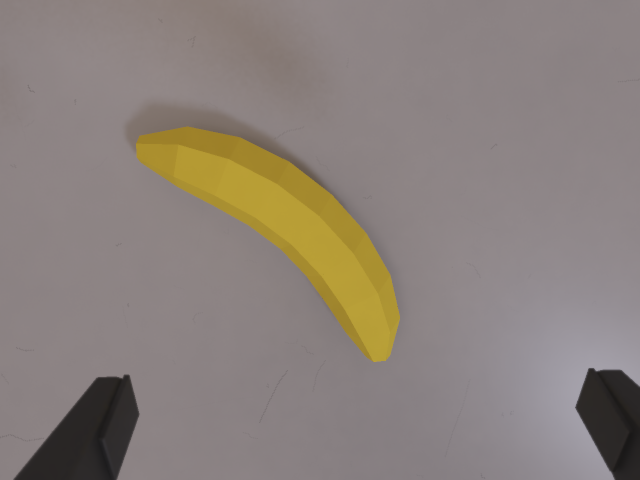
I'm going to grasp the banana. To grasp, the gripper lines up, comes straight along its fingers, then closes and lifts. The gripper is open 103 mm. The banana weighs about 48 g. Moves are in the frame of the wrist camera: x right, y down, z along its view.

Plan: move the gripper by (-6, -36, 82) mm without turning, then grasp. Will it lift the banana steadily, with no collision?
Yes

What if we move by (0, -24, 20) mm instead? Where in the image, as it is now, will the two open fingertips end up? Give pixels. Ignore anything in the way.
(160, 281) and (545, 276)
